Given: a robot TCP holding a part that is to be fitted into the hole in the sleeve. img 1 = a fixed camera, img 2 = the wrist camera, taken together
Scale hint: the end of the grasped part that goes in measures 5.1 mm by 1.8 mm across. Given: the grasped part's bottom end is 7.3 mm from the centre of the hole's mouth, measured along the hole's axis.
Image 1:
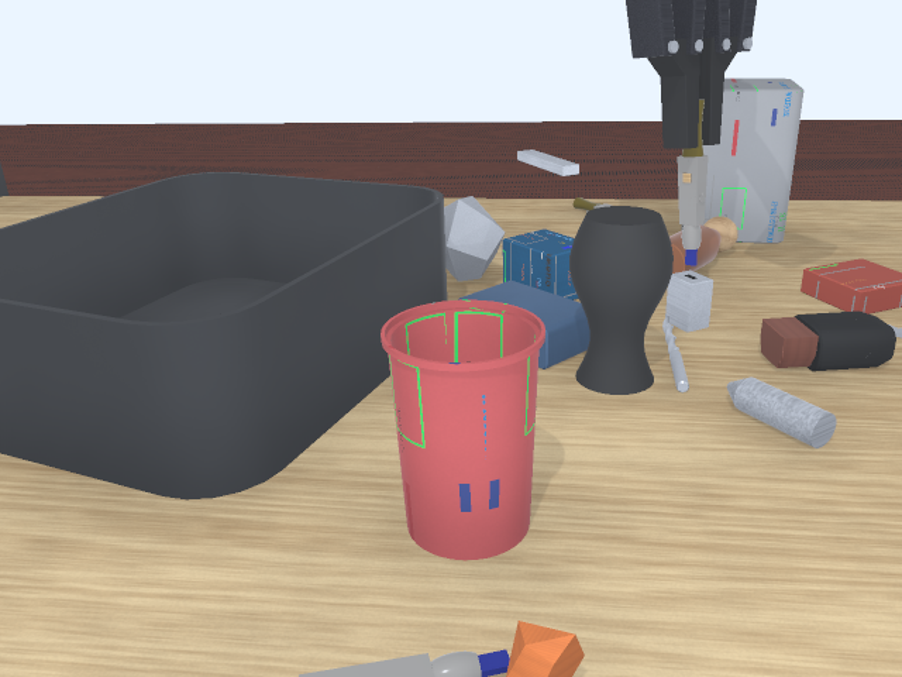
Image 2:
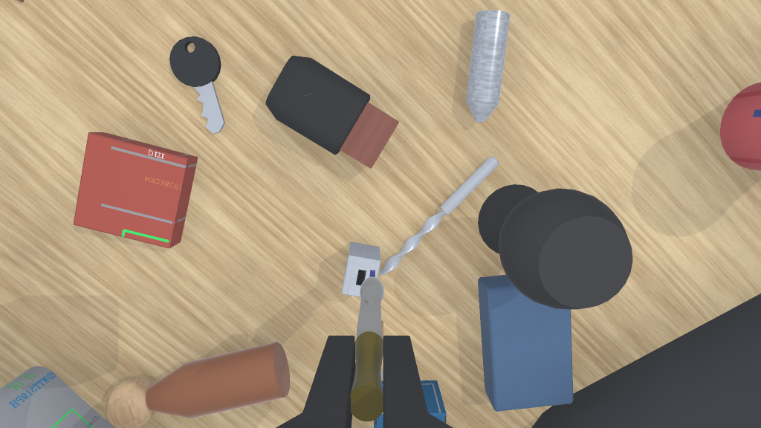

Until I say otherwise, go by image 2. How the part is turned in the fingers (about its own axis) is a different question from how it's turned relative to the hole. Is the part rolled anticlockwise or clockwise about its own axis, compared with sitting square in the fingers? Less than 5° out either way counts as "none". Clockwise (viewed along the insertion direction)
none
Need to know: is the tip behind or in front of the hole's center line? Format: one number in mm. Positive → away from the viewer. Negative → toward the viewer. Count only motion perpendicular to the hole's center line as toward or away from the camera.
-3
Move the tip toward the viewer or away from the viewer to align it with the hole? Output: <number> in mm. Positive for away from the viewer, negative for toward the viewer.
+3
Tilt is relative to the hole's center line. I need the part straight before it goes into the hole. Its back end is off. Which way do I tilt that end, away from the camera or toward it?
Toward the camera.
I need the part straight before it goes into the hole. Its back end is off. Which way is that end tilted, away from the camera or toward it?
Away from the camera.
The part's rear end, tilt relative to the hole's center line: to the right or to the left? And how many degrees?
2° left
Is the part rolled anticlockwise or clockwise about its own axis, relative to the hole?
anticlockwise
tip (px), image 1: (691,265)
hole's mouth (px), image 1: (690,276)
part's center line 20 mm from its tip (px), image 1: (691,220)
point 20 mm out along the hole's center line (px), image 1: (694,234)
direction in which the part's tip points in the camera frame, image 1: [0.07, 0.95, 0.30]
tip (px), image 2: (372,276)
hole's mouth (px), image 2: (361,277)
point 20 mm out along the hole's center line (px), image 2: (360,295)
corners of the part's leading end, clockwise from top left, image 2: (370,269), (375,269), (375,282), (370,282)
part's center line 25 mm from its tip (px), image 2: (371,308)
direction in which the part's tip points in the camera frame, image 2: [0.00, -0.29, 0.96]
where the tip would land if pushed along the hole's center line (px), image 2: (372,270)
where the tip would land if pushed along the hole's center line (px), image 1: (689,280)
